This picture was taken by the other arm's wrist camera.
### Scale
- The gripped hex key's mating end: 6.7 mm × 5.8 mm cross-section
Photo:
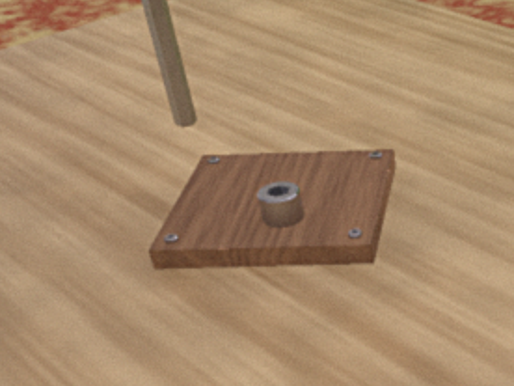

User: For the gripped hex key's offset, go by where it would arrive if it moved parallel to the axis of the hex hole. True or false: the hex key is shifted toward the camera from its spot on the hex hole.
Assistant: False

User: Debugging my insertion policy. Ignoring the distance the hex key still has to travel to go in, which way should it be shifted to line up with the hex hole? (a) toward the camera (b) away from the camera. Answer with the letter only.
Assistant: a

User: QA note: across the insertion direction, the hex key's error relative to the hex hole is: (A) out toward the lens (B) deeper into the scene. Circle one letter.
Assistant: B

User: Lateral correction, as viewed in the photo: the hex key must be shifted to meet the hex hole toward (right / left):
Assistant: Right

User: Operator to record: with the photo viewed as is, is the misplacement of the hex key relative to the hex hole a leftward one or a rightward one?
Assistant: Leftward

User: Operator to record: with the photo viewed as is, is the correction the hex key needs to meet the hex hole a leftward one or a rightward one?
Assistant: Rightward
